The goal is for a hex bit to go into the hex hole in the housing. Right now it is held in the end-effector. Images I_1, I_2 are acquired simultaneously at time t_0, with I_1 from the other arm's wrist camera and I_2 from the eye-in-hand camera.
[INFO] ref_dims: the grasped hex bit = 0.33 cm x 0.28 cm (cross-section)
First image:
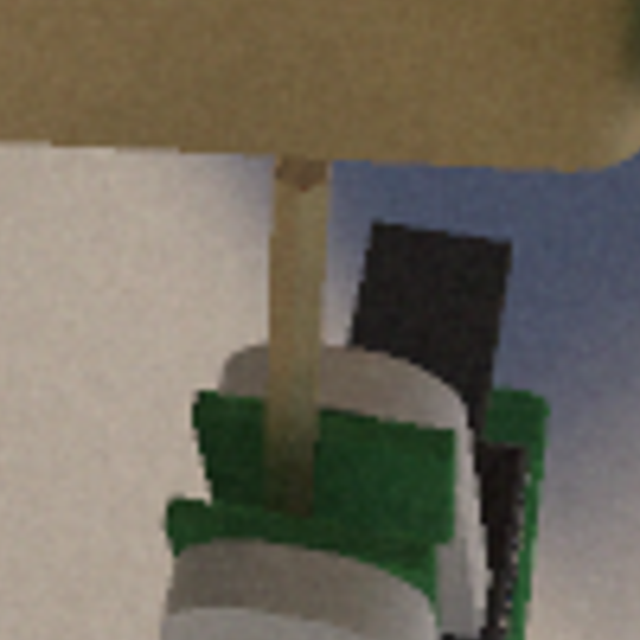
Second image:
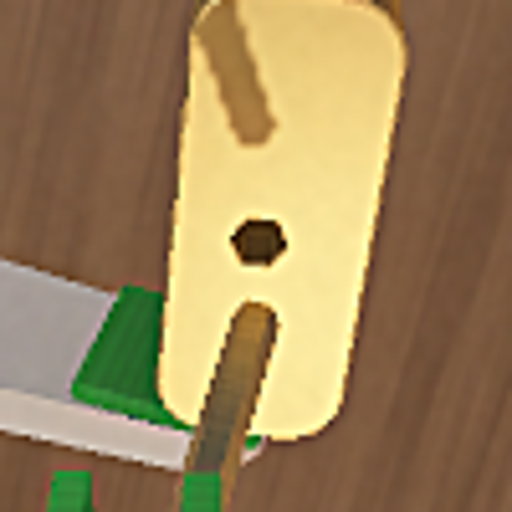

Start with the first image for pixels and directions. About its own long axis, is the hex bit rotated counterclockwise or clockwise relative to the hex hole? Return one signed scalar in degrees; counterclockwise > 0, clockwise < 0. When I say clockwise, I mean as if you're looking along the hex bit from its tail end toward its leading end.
-1
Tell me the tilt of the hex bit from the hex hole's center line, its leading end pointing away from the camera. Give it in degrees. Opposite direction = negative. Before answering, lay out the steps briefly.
Leading end at x=301, y=164
30 mm back along its center line: x=290, y=472
If it were straight, that would be at x=328, y=402
The difference has a component of 67.1 px closer to the camera
At about 15.84 px/mm, that's 67.1 / 15.84 = 4.2 mm
Its tail end leans asin(4.2 / 30) = 8° that way, so its leading end points farther from the camera
Answer: 8
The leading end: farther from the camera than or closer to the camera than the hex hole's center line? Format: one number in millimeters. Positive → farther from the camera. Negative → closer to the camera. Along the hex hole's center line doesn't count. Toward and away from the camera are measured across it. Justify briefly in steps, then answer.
The first image: leading end at x=301, y=164, hex hole at x=261, y=34
The second image: leading end at x=257, y=318, hex hole at x=259, y=243
Let g be the gap along the axis, d the offset away from the first image's camera, and s the offset to the right in the first image
s ≈ 1.2 mm
In the first image it looks 6.6 mm out along the axis: 0.54 g - 0.84 d + 0.01 s = 6.6
In the second image it looks 4.9 mm out along the axis: 0.5 g + 0.26 d - 0.83 s = 4.9
Solving: g = 11.9 mm, d = -0.2 mm
Answer: -0.2
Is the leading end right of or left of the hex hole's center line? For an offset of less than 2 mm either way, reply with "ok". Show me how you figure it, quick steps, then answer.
Leading end at x=301, y=164, hex hole at x=261, y=34
Gap along the axis ≈ 11.8 mm
Pushed straight in, it lands at x=288, y=37
Its miss has a component of 26.0 px right
Scale that way ≈ 22.12 px/mm
Offset = 26.0 / 22.12 = 1.2 mm
Answer: ok
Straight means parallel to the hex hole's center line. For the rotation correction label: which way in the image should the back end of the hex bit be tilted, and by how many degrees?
Right, 5°
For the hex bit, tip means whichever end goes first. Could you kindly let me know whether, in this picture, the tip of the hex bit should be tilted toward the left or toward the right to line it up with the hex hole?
The tip should be tilted toward the left.
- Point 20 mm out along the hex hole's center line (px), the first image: x=287, y=236
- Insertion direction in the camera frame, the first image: [0.00, -0.60, -0.80]
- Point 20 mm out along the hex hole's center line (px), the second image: x=254, y=406
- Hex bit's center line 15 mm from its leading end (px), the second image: x=212, y=461
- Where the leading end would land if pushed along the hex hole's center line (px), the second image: x=259, y=228
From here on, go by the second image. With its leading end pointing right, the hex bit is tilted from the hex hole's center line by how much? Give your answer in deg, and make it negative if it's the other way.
9
